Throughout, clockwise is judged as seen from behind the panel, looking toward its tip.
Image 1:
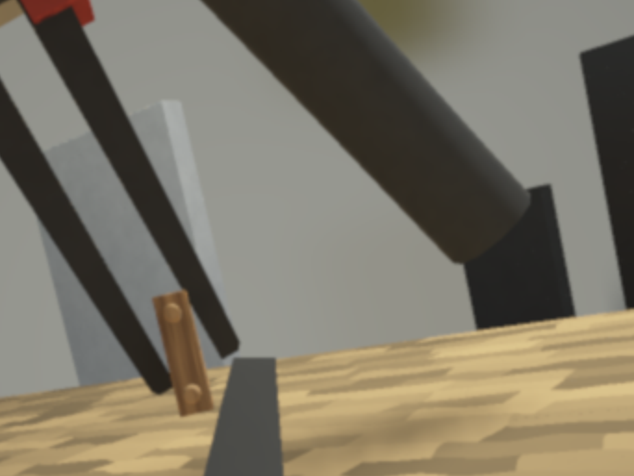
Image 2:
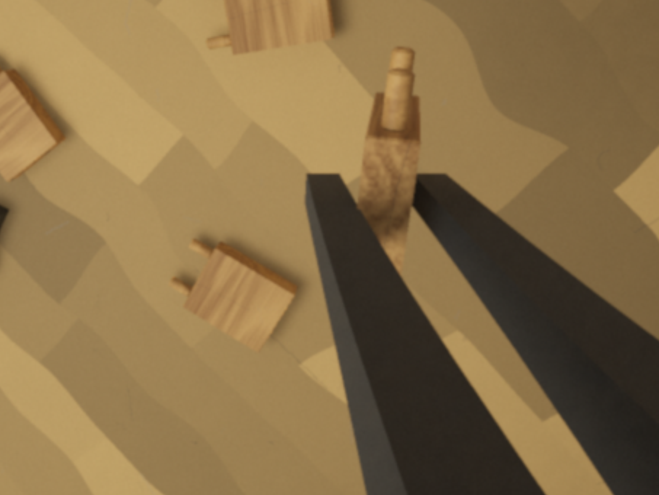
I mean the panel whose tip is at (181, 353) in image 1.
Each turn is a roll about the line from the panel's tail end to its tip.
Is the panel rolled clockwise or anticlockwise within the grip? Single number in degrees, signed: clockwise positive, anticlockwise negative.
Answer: -16
